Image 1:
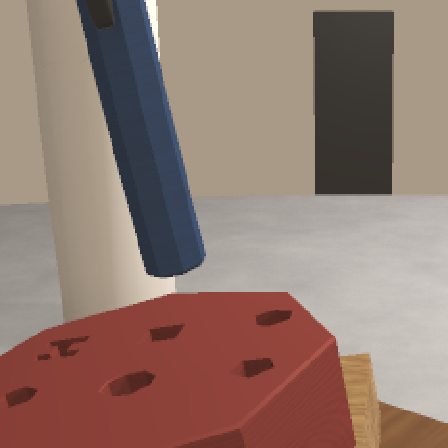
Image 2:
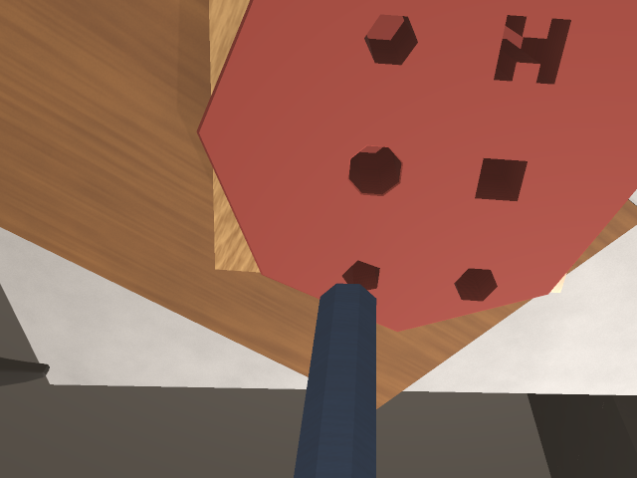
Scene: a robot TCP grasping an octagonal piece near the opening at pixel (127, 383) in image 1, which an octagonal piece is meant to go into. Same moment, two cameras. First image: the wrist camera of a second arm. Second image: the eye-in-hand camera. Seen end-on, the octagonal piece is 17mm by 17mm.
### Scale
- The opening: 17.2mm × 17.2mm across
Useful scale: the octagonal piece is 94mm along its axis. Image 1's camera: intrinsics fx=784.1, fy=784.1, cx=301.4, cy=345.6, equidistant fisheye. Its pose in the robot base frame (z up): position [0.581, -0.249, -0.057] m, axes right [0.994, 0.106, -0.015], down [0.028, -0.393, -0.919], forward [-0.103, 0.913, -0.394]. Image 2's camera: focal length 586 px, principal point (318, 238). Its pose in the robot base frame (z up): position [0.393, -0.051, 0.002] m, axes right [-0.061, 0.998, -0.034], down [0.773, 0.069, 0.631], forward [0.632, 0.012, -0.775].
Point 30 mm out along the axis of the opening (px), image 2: (381, 210)
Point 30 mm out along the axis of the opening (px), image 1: (102, 297)
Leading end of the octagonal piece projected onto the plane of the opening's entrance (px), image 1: (206, 382)
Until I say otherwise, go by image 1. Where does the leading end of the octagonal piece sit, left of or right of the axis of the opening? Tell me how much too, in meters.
0.0243 m right
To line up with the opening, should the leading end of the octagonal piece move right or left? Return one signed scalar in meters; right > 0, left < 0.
-0.0243
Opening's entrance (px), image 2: (375, 171)
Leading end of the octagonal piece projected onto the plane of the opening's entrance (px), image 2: (346, 244)
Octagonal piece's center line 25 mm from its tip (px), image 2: (344, 359)
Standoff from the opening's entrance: 0.0375 m
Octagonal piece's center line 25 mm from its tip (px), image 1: (155, 185)
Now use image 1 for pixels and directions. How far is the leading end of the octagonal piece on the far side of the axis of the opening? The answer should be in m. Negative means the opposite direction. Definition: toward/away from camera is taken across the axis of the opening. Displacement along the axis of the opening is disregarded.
-0.0174
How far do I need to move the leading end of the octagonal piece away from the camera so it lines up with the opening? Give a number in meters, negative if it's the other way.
0.0174
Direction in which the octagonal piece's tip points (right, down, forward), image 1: [0.19, 0.88, 0.43]
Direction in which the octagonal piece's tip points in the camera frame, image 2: [0.09, -0.49, 0.87]
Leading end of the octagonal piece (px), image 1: (177, 267)
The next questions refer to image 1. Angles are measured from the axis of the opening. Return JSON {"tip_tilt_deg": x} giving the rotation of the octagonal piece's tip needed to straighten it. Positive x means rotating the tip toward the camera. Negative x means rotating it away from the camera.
{"tip_tilt_deg": 3}
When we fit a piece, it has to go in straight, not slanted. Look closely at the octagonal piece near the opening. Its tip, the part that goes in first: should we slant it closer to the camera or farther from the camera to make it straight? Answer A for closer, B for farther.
A
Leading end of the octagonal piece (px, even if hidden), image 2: (348, 305)
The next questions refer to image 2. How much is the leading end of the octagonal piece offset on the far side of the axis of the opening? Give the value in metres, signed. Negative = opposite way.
0.0272
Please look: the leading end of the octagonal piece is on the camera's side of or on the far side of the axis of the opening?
Far side
